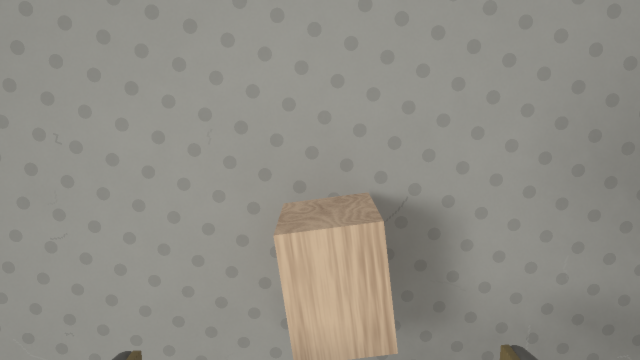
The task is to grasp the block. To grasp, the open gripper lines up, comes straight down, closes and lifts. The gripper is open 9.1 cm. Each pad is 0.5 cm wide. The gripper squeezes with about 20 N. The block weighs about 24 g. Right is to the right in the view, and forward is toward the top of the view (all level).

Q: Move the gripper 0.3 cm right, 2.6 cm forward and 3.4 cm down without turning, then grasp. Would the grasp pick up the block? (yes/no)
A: yes
